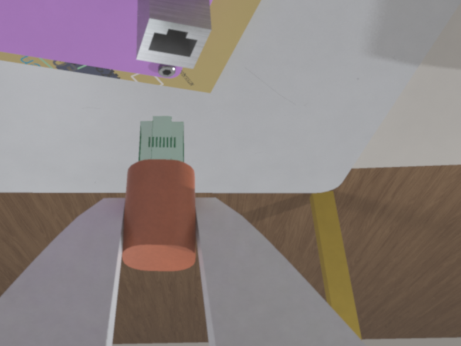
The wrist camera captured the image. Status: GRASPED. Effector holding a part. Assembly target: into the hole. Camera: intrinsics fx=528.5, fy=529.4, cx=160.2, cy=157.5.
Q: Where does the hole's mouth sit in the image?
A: x=172, y=45
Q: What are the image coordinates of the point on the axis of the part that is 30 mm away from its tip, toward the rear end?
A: x=159, y=226
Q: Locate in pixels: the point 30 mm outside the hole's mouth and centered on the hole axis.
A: x=174, y=137
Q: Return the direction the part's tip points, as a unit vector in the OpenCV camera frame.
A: [0.02, -0.82, 0.57]
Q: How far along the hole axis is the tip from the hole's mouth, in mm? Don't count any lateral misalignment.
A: 19.5 mm
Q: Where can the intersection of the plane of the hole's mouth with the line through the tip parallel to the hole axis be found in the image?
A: x=161, y=72
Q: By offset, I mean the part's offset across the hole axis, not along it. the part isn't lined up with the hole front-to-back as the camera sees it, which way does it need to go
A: forward, toward the camera
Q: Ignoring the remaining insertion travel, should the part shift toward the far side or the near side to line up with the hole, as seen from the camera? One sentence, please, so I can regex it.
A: It should shift toward the near side.
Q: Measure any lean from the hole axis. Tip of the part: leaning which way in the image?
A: Right
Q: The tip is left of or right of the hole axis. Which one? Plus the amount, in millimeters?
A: Left, 3.2 mm
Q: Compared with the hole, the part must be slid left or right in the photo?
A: Right
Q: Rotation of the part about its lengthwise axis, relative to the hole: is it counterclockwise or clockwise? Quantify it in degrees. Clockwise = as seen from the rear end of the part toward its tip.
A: Counterclockwise, 14 deg
